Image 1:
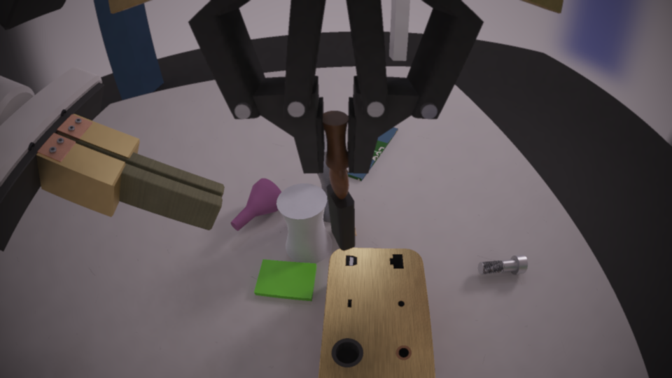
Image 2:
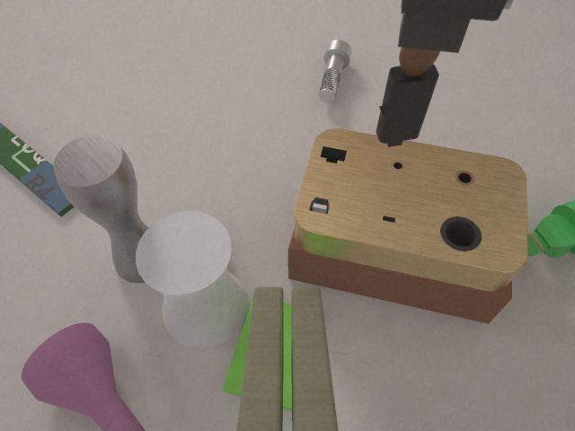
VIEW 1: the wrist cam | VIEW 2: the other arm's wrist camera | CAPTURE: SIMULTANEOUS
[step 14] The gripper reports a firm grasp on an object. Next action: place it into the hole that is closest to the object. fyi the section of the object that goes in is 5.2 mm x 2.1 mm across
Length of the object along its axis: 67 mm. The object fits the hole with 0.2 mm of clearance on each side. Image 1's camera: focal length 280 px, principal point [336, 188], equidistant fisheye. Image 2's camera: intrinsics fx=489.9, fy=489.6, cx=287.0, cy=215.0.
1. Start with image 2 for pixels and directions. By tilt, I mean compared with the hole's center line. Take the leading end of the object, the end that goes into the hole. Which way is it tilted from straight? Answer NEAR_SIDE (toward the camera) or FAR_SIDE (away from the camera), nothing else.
FAR_SIDE

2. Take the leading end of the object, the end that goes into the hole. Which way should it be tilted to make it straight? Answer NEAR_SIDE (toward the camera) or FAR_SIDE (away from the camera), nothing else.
NEAR_SIDE

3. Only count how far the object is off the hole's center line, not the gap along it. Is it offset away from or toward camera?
Toward

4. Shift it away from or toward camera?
Away

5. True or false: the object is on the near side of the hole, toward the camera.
True

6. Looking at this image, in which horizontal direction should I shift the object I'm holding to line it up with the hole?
To the right.

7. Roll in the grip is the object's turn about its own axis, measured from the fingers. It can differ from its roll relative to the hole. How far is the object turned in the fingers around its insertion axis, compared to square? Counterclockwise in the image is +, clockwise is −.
21.1°

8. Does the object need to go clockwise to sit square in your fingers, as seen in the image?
Yes

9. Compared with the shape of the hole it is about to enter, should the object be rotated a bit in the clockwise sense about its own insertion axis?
Yes
